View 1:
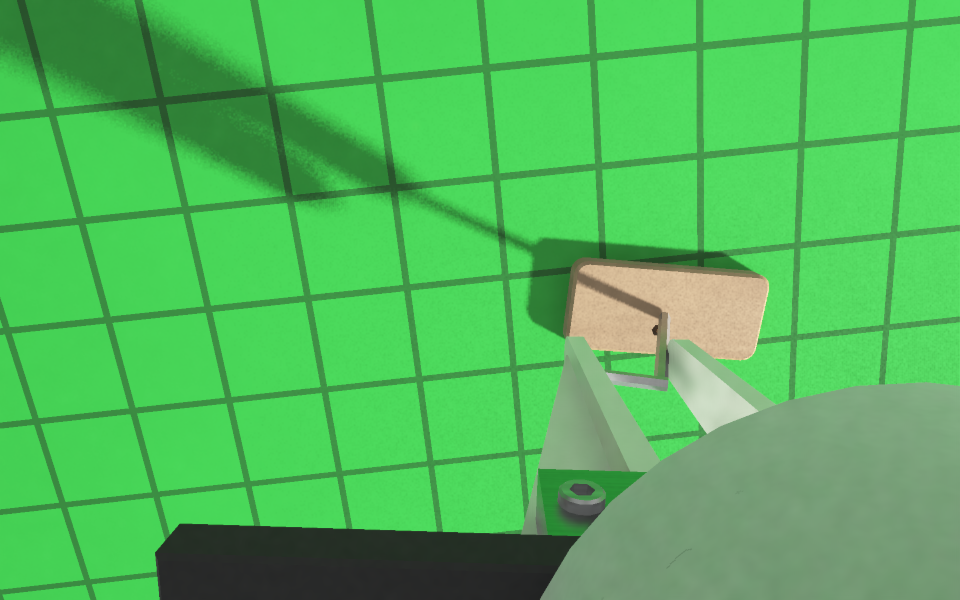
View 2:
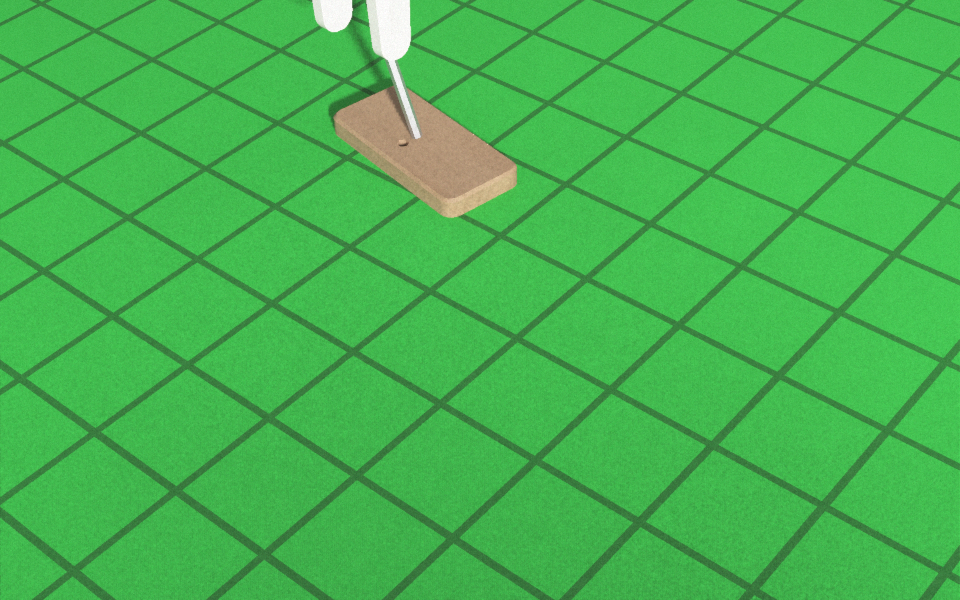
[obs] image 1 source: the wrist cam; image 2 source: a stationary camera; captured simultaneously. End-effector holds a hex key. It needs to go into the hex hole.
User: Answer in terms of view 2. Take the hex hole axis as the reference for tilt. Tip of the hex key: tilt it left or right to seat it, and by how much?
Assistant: Left by 14°
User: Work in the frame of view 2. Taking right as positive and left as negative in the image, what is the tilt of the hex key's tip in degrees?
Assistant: 14°
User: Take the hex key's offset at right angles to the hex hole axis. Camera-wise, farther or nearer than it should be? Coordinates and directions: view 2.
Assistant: Farther
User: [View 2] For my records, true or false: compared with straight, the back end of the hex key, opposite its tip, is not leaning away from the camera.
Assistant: False
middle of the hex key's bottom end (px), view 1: (664, 316)
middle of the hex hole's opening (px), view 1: (657, 330)
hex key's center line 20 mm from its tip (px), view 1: (663, 340)
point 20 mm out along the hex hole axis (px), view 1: (680, 353)
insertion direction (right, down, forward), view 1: [-0.05, -0.27, 0.96]
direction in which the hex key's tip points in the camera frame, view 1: [0.28, -0.30, 0.91]
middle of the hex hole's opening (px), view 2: (403, 143)
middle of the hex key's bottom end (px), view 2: (417, 137)
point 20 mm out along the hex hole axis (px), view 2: (398, 86)
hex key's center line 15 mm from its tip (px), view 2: (401, 91)
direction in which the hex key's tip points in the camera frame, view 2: [0.29, 0.83, 0.47]
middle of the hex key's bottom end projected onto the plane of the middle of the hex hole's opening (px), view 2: (417, 138)
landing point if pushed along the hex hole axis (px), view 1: (664, 315)
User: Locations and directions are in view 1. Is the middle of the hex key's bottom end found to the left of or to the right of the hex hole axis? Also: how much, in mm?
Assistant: 1.6 mm right
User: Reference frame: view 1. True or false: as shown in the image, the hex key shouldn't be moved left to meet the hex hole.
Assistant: False
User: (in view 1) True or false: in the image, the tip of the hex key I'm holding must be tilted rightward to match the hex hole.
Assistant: False
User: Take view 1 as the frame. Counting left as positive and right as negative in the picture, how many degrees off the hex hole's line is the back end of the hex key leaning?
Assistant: 19°
